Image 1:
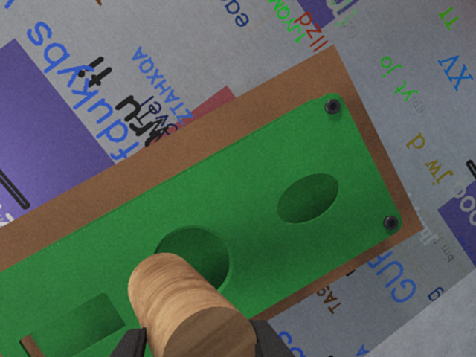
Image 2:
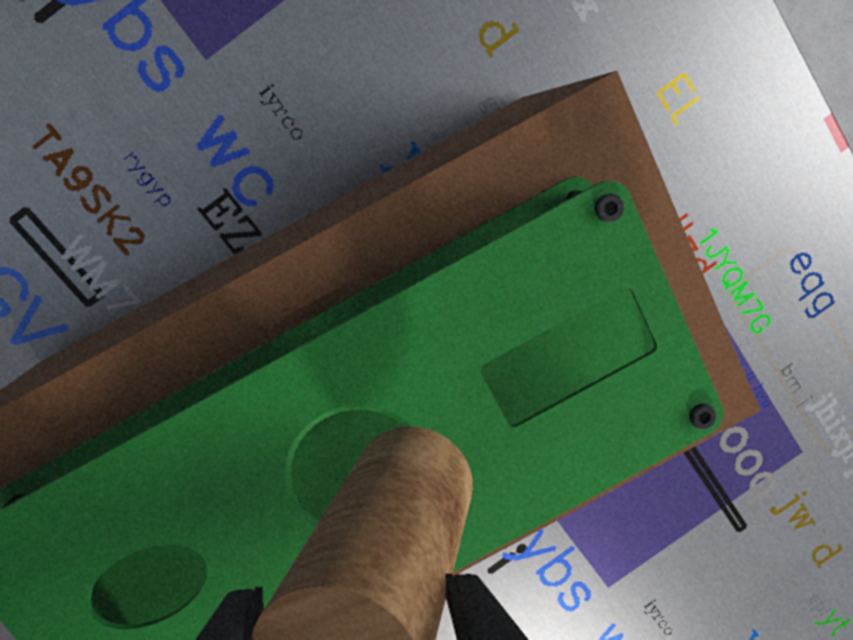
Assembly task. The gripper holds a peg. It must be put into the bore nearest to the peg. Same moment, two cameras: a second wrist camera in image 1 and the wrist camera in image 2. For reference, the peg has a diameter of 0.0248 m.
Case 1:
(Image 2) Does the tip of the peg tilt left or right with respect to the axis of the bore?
Right
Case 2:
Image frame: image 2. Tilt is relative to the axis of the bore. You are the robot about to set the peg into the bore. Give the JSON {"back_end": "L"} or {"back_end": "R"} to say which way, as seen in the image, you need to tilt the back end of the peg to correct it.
{"back_end": "R"}
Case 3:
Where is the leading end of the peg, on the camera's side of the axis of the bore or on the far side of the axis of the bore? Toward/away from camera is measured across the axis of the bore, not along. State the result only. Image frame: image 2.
Camera's side
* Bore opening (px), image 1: (193, 265)
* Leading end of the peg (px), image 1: (162, 285)
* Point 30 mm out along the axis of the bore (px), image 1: (193, 293)
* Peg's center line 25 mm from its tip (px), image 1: (179, 310)
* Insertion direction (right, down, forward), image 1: [-0.11, -0.09, 0.99]
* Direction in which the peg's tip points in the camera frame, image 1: [-0.40, -0.07, 0.92]
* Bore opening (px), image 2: (358, 473)
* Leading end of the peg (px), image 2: (413, 481)
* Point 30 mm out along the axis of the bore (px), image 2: (361, 545)
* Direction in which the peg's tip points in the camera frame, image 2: [0.18, -0.25, 0.95]
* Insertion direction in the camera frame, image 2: [-0.11, -0.23, 0.97]
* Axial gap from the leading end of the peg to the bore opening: 12.1 mm
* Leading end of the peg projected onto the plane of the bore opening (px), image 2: (408, 456)
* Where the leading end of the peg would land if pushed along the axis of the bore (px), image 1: (164, 274)
